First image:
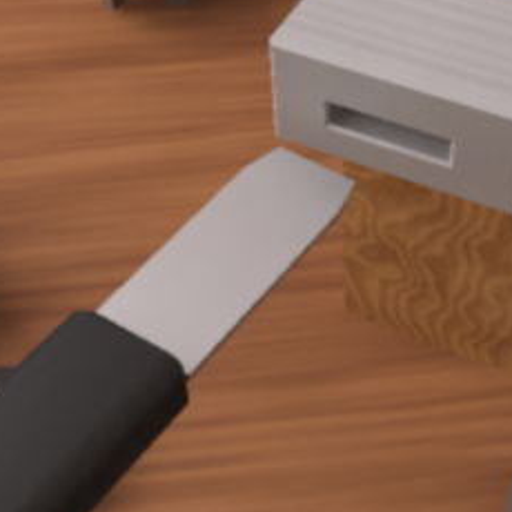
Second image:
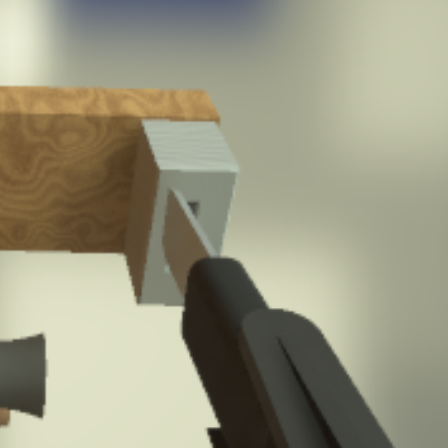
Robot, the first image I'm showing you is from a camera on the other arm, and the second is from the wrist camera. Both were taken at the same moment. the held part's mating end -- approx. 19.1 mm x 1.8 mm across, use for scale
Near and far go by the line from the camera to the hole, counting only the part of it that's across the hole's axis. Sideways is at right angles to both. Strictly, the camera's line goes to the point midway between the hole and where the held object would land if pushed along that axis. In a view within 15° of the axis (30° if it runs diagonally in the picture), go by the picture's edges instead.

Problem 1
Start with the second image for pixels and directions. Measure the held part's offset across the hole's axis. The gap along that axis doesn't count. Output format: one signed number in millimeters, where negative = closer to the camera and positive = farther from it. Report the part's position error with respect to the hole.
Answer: -13
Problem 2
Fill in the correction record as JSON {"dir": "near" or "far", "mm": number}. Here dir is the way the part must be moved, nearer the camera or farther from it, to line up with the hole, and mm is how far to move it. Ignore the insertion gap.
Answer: {"dir": "far", "mm": 13}
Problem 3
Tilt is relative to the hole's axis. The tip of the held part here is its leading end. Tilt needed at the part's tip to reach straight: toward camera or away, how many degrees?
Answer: Toward, 6.9°
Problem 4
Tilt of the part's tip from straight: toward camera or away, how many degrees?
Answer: Away, 6.9°
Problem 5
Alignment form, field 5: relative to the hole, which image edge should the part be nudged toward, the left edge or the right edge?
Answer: Right edge
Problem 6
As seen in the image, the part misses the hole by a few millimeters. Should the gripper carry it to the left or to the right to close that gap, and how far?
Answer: To the right, 2 mm
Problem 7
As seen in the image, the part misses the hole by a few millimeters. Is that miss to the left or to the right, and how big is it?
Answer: To the left, 2 mm
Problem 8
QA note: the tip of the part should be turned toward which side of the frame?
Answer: Right
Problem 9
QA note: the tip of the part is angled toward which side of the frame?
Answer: Left
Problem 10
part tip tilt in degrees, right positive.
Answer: -3.5
